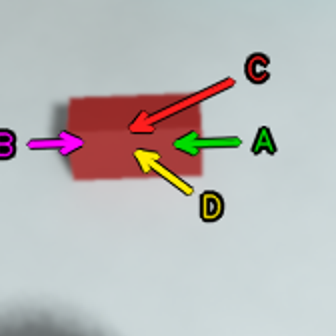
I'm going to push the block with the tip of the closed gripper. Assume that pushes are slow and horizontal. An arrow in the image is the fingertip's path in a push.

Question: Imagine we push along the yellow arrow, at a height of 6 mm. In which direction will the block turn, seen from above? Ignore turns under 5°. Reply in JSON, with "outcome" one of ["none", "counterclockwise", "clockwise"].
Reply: {"outcome": "counterclockwise"}
